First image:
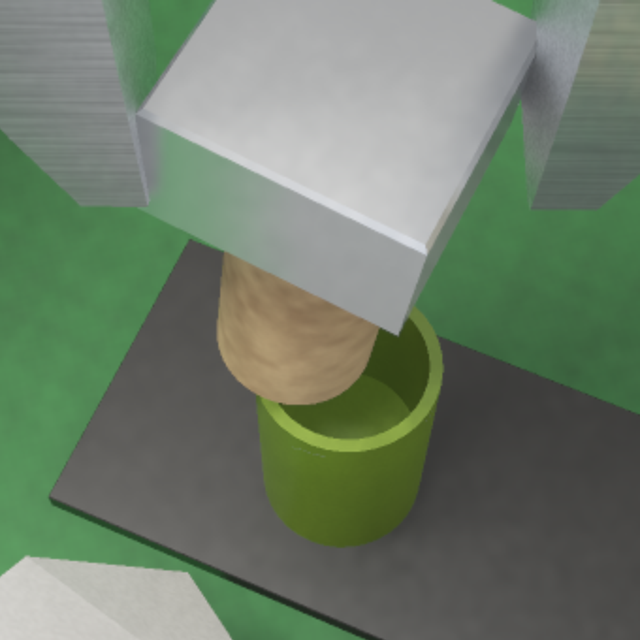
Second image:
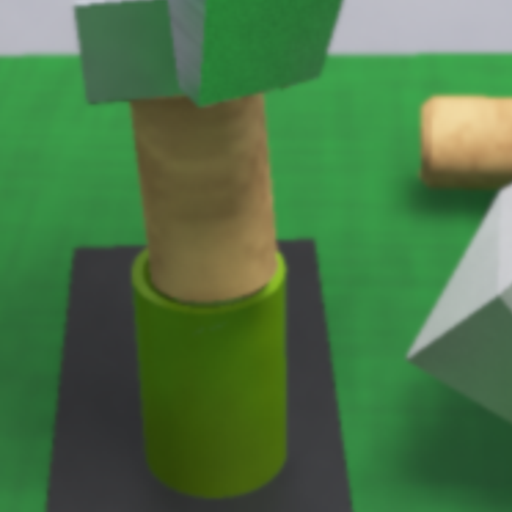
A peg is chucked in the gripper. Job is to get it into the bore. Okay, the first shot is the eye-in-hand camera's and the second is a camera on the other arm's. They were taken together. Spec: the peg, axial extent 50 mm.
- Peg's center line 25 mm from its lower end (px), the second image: (199, 130)
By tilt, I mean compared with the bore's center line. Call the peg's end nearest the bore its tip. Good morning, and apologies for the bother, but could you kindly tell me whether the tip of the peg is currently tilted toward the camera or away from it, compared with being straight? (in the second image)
Toward
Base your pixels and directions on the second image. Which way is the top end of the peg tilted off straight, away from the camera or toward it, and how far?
Away from the camera, 6 degrees
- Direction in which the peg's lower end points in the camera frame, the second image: [0.11, 0.90, 0.43]
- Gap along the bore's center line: 2.4 mm
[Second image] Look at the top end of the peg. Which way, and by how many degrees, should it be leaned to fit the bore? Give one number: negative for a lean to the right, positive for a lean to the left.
-3°
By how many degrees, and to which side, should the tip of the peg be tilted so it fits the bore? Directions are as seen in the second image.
3° to the left
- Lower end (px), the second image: (215, 281)
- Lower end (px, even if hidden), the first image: (293, 342)
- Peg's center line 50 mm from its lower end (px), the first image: (350, 68)
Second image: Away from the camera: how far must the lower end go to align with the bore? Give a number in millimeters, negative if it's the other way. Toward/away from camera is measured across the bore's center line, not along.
7.0
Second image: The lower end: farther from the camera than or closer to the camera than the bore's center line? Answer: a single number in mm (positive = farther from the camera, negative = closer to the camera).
-7.0
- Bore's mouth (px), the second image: (208, 269)
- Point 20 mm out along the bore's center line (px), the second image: (203, 158)
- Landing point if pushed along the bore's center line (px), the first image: (293, 351)
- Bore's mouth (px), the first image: (348, 364)
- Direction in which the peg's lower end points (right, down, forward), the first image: [-0.11, 0.33, 0.94]
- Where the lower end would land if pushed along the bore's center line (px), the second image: (215, 294)
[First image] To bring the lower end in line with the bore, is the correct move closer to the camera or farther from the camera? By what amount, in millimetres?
Closer, 1.7 mm
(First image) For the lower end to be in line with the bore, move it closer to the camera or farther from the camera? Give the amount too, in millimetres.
Closer, 1.7 mm
